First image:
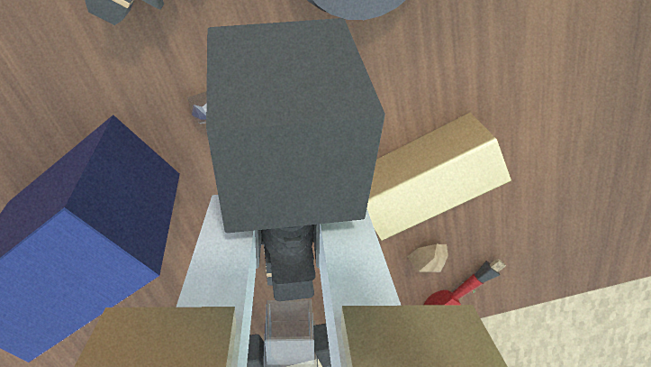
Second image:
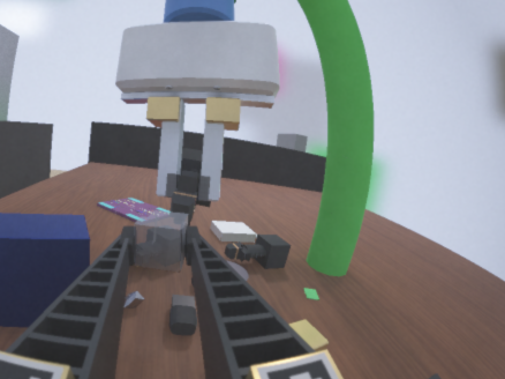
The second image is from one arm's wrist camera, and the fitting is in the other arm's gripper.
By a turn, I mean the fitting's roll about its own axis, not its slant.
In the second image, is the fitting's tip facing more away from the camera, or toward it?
Toward
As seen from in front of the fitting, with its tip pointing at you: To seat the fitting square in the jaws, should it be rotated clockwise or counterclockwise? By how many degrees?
6.3° counterclockwise
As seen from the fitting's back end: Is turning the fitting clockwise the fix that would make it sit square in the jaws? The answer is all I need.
Yes
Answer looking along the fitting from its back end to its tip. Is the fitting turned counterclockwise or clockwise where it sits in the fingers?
Counterclockwise
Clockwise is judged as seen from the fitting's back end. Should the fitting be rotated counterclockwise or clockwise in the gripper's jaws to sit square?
Clockwise
